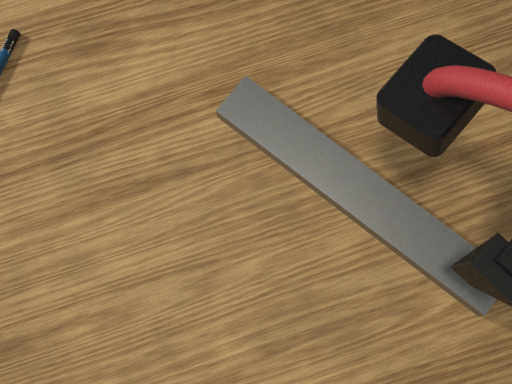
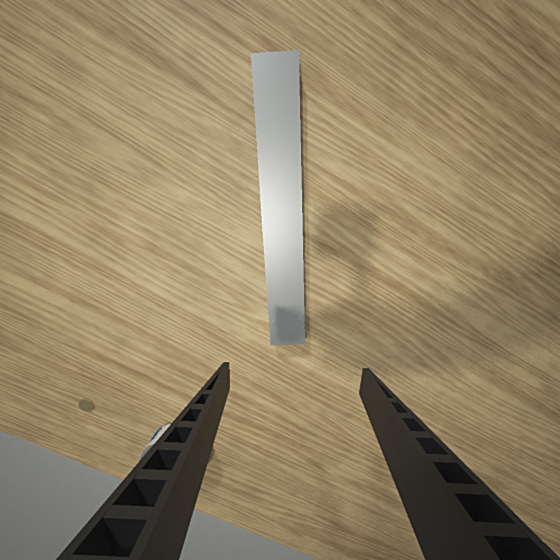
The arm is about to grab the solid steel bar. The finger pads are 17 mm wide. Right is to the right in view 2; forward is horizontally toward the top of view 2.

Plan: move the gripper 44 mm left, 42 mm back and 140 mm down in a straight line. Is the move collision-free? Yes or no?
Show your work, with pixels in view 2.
Path of the gripper's tip: [295, 378] to [253, 328]
Height above the table: 137 mm to -4 mm
After 131 mm, a finger hits the solid steel bar at [290, 339].
Answer: No
